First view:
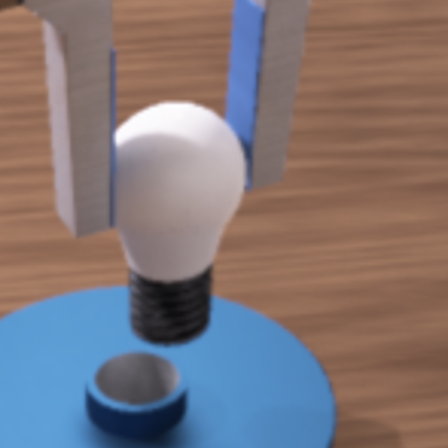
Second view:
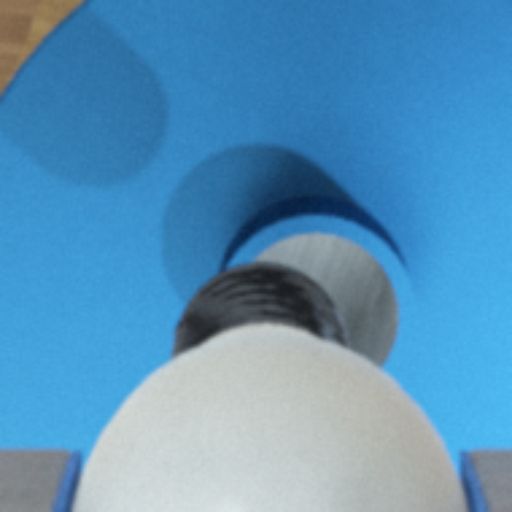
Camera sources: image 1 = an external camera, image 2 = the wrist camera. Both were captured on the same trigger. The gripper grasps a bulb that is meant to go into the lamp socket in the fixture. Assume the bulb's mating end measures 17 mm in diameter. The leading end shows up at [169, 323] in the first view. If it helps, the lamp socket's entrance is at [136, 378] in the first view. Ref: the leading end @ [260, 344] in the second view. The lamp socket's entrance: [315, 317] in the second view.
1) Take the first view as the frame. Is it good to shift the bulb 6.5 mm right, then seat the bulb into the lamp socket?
No. That move goes the wrong way. Shift the bulb 6.5 mm left. Then slide it straight in.

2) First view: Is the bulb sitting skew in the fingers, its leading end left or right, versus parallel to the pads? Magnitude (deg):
2° right
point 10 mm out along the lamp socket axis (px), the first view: [137, 341]
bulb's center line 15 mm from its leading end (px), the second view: [263, 414]
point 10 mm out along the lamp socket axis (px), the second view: [319, 353]
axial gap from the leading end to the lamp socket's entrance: 14.8 mm
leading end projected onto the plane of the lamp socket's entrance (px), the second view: [261, 291]
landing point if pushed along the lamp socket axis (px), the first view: [167, 378]

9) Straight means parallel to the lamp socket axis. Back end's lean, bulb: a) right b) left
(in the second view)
a

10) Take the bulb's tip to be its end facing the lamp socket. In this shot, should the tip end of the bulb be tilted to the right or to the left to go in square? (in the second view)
It should be tilted to the right.
